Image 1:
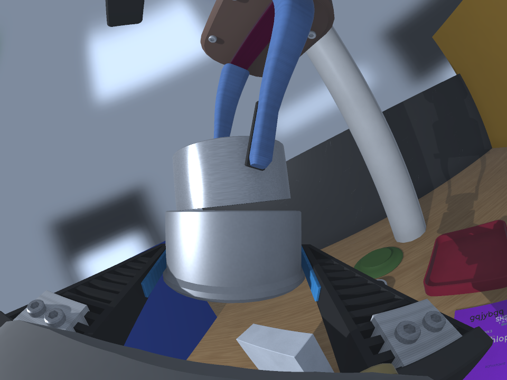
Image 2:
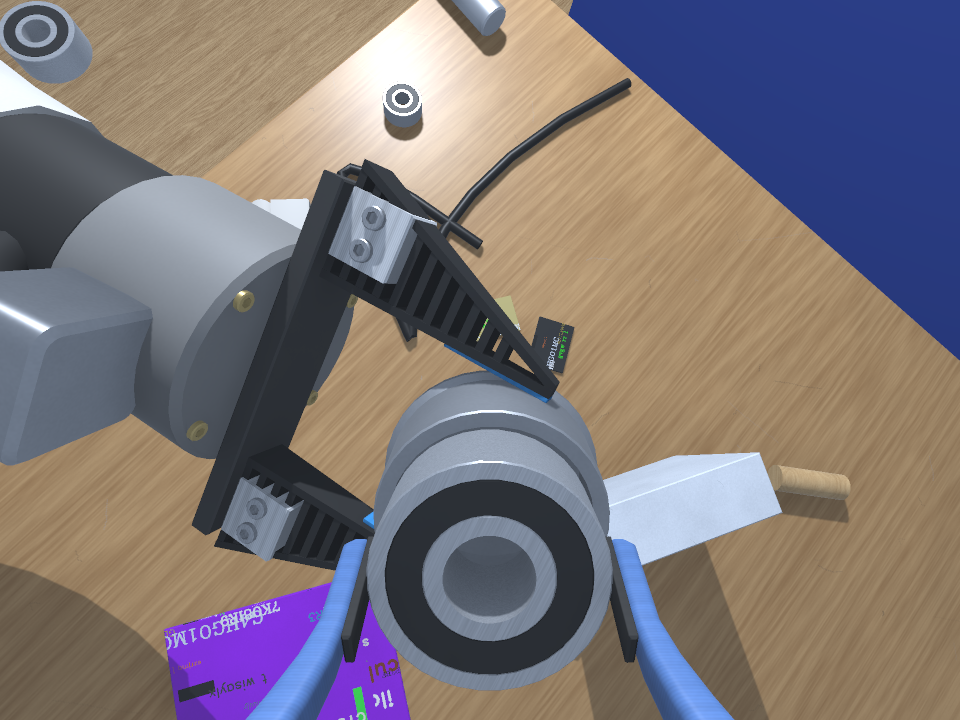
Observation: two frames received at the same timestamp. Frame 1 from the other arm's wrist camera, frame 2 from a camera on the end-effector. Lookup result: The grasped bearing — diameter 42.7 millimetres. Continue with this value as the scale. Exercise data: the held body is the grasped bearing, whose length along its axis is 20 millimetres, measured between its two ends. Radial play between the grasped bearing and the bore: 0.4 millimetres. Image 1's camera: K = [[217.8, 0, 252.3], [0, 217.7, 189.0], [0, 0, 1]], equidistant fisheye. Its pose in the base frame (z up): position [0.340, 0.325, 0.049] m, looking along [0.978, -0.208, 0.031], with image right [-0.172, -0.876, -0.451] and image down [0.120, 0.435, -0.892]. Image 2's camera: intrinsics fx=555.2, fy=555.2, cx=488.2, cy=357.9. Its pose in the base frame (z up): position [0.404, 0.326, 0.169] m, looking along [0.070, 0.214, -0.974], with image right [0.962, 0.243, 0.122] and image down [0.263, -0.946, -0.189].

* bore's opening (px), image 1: [233, 212]
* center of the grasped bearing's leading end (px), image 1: [233, 204]
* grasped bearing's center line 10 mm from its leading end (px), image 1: [230, 178]
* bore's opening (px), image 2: [491, 522]
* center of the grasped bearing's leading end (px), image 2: [489, 529]
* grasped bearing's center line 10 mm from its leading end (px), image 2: [489, 552]
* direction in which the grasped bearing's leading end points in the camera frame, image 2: [0.01, -0.14, 0.99]
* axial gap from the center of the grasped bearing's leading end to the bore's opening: 2.7 mm
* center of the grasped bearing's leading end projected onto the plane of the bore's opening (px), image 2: [489, 522]
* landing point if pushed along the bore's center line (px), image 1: [233, 212]
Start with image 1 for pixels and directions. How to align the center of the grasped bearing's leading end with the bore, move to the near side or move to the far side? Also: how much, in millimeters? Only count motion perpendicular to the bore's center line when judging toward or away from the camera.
0.4 mm to the far side
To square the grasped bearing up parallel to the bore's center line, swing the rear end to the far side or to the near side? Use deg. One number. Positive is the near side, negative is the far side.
-3
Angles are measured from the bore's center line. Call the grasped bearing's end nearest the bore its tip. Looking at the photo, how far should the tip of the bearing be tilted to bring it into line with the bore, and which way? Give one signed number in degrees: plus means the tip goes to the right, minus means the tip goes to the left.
-6°
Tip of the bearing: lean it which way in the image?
Left
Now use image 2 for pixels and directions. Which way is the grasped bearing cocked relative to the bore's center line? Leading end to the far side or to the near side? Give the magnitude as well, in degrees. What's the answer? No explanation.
7° to the far side
